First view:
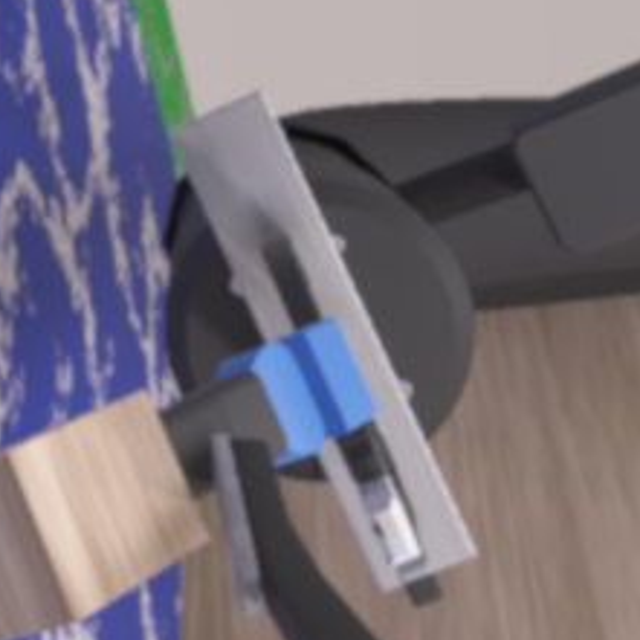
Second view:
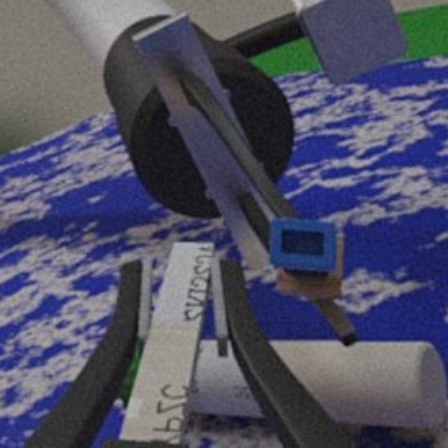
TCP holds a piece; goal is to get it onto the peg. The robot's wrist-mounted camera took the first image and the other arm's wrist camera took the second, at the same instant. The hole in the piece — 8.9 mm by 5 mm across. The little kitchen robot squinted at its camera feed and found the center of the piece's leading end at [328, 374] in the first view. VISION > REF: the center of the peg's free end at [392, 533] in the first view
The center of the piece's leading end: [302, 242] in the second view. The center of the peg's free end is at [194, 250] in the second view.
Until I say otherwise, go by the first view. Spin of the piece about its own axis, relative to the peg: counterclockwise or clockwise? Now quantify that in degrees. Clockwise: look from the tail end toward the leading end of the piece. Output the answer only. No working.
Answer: 1.4° counterclockwise
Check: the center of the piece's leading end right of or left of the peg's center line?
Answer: Left
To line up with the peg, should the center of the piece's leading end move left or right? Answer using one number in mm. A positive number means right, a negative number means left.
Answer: 8
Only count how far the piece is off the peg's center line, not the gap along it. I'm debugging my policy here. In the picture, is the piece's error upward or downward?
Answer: Upward
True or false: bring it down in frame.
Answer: True
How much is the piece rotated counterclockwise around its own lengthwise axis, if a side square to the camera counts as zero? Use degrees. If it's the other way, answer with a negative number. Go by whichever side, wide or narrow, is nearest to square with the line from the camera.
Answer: -6.0
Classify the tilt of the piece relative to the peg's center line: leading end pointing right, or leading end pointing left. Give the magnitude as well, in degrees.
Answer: 31.4° right
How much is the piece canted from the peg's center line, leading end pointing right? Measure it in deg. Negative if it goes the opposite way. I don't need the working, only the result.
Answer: 31.4
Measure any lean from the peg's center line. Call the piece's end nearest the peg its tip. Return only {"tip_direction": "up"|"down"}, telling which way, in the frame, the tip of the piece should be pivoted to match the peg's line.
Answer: {"tip_direction": "down"}
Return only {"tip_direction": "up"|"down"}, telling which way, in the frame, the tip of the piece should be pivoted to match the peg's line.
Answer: {"tip_direction": "down"}
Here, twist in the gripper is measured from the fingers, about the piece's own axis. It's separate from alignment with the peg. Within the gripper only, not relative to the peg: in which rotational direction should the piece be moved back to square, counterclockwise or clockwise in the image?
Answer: Clockwise
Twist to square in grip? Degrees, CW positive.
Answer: +28.5°
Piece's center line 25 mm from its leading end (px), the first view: [224, 429]
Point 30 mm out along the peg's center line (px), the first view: [415, 600]
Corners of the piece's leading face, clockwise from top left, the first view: [279, 337], [335, 315], [380, 413], [322, 433]
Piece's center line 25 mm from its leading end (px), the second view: [306, 255]
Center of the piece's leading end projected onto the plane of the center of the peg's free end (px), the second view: [302, 249]
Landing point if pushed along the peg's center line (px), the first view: [327, 371]
